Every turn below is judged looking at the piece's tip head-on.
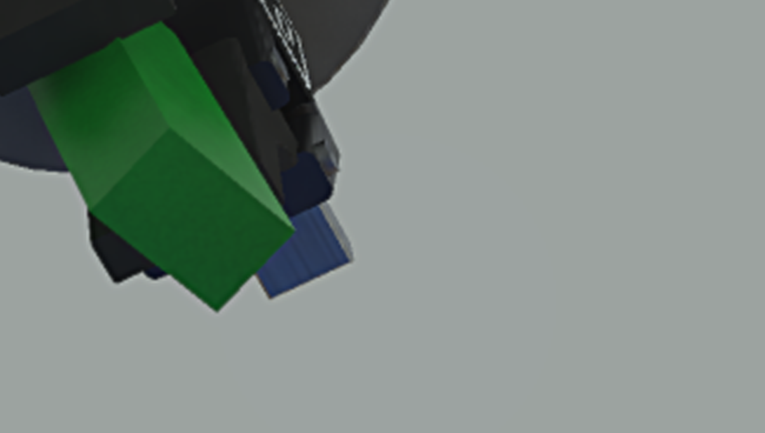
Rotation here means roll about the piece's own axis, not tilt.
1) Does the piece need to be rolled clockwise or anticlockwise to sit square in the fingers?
clockwise
